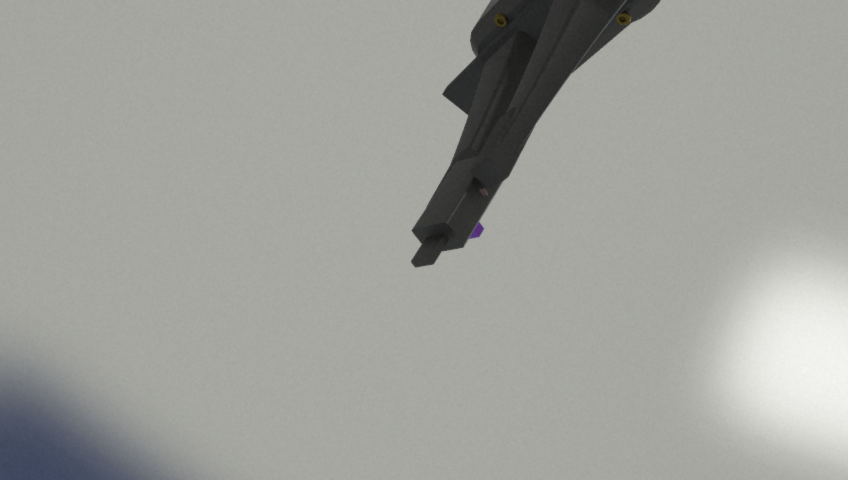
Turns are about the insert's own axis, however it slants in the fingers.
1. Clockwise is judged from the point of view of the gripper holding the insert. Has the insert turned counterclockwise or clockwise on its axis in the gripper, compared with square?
counterclockwise
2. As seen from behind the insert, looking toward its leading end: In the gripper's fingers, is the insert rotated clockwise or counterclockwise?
counterclockwise
